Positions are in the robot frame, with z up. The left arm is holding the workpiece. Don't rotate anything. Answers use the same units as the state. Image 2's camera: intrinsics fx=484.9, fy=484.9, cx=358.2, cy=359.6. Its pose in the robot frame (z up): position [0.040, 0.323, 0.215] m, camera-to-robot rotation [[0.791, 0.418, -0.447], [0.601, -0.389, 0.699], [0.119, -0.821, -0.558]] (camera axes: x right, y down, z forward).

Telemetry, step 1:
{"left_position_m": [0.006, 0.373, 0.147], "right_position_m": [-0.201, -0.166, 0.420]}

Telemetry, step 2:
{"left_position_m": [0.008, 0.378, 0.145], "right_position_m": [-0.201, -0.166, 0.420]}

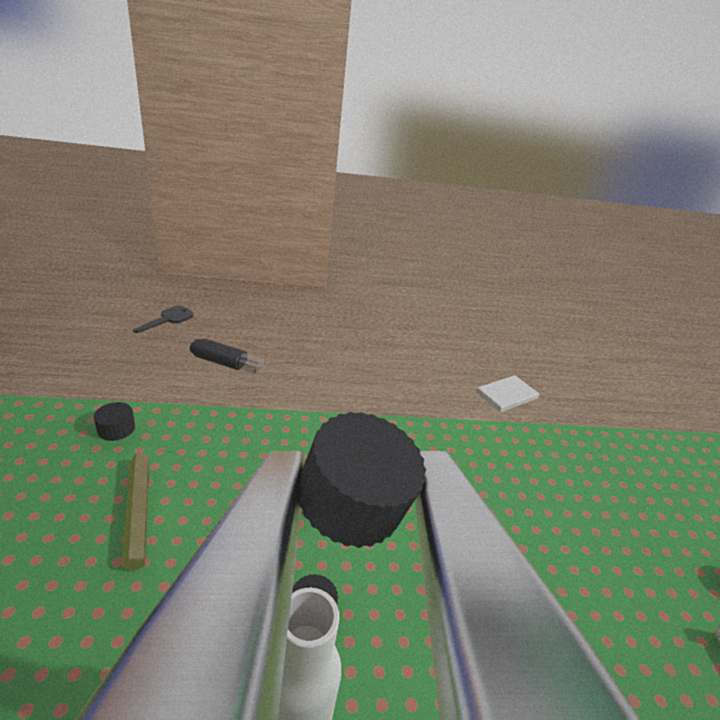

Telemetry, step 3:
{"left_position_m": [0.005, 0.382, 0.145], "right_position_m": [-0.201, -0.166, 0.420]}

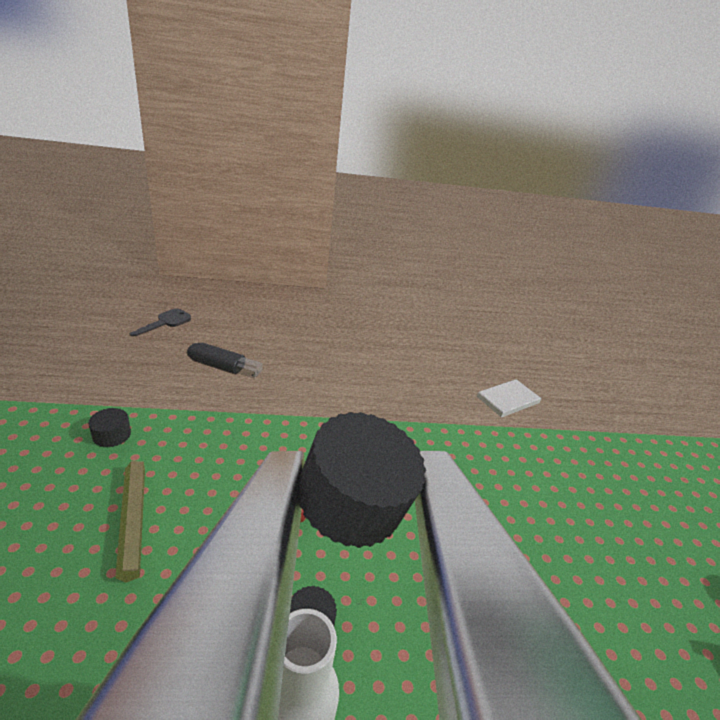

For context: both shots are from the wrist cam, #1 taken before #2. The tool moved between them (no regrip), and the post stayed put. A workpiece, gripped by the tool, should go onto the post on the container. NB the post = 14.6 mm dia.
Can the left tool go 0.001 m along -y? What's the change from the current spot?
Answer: [0.000, -0.001, 0.000]
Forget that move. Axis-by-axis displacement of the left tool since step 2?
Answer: [-0.003, 0.004, 0.000]
